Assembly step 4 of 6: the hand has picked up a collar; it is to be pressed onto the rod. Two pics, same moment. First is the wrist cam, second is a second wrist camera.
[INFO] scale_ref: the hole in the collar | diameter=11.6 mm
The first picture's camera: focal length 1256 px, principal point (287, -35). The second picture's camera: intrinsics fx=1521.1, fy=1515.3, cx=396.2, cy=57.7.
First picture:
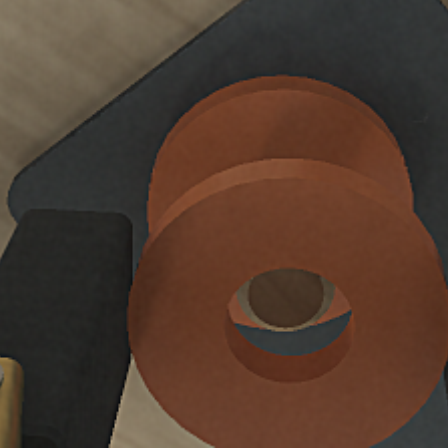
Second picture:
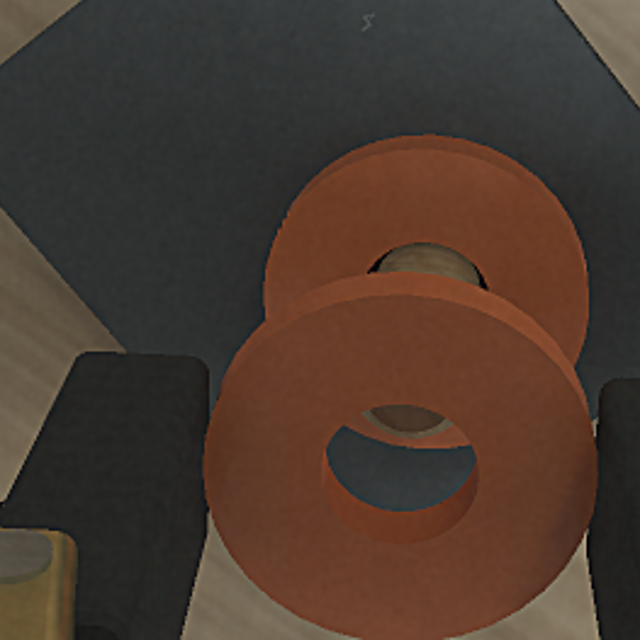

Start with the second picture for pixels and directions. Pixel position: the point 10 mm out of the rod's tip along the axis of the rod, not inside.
(398, 456)
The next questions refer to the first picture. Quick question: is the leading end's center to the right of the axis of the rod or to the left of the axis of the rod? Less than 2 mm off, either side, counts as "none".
none
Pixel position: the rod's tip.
(285, 294)
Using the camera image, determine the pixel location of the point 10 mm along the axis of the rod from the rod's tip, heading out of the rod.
(289, 355)
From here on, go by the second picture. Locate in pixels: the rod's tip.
(409, 390)
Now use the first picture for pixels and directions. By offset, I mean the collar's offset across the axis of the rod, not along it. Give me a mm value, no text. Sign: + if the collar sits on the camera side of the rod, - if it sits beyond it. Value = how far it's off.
2.2
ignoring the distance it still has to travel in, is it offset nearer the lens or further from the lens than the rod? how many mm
nearer the lens, 2.2 mm
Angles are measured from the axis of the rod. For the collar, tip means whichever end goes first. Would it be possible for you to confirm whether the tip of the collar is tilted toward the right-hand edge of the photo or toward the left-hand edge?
It is tilted toward the right-hand edge.
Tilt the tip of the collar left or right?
Left
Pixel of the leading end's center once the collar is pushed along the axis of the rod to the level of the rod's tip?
(288, 274)
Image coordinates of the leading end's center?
(290, 300)
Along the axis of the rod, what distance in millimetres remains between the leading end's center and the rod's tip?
4.6 mm
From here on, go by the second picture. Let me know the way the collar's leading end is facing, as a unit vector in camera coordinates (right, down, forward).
[0.03, -0.28, 0.96]
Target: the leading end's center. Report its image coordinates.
(401, 444)
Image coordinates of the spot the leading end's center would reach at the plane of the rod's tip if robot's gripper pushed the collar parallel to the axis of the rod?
(406, 415)
